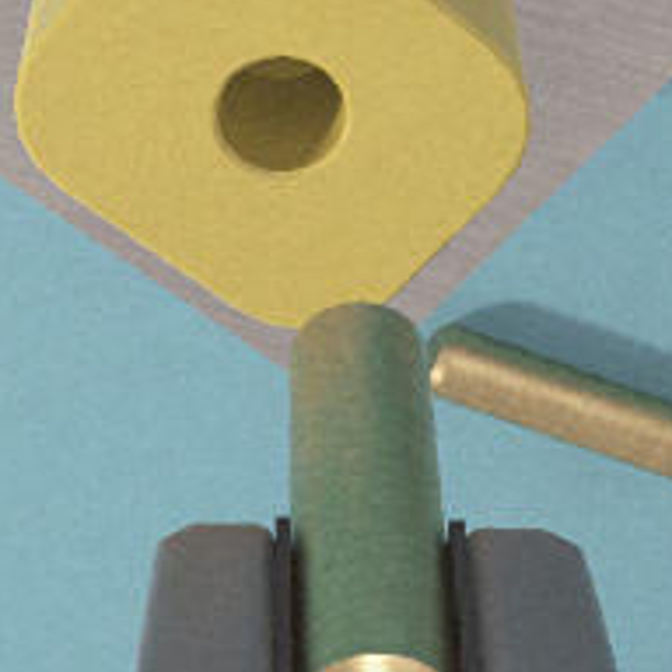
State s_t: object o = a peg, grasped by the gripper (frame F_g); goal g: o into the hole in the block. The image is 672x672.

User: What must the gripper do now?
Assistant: Tilt the peg's tail end 2 degrees to the far side, pivoting on its leading end. Shift the peg 4.5 mm left. Then guide it straight in.
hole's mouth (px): x=281, y=117
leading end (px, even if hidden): x=357, y=352
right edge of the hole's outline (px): x=346, y=115
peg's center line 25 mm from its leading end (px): x=371, y=617
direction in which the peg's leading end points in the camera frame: [0.03, -0.57, 0.82]
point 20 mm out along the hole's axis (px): x=281, y=271
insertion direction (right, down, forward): [0.02, -0.60, 0.80]
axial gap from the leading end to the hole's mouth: 28.7 mm
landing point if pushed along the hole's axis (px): x=345, y=121
